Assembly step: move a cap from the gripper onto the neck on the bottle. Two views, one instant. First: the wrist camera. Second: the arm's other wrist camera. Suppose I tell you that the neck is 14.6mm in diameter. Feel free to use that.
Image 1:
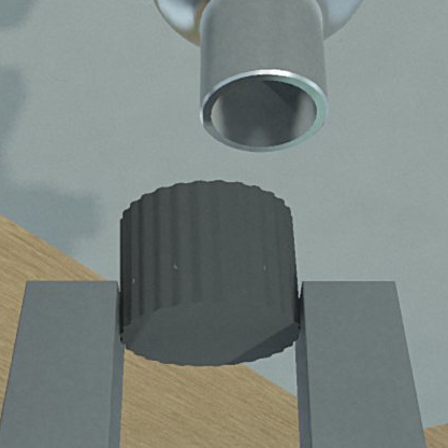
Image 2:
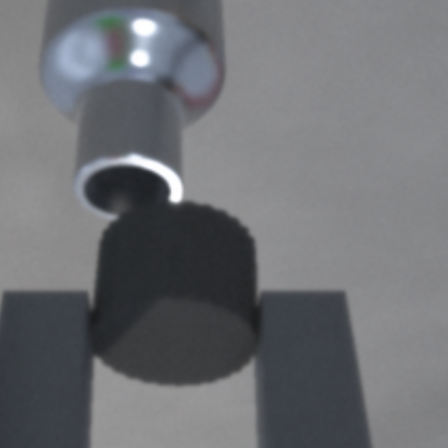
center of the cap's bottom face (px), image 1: (205, 223)
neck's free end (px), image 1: (263, 115)
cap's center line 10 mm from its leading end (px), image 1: (209, 306)
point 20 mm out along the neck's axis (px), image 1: (268, 269)
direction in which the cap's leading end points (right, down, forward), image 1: [-0.02, -0.91, 0.41]
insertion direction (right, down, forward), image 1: [0.02, -0.88, 0.48]
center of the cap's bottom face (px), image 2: (177, 251)
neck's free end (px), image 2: (127, 191)
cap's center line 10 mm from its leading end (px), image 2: (174, 320)
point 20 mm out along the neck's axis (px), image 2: (123, 324)
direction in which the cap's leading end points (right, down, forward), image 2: [0.06, -0.82, 0.56]
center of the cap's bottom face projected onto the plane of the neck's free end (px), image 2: (177, 173)
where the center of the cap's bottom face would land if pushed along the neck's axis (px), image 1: (206, 136)
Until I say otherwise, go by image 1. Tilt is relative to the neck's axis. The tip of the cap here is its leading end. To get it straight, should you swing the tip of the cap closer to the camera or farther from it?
farther
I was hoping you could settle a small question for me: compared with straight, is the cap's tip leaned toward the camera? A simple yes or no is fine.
Yes
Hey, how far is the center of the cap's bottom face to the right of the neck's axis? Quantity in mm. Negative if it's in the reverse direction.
-6.7
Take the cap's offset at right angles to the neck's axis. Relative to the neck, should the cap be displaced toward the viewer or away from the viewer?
Toward the viewer
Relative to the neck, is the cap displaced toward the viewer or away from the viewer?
Away from the viewer
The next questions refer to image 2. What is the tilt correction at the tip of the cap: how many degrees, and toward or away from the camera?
4.6° toward the camera
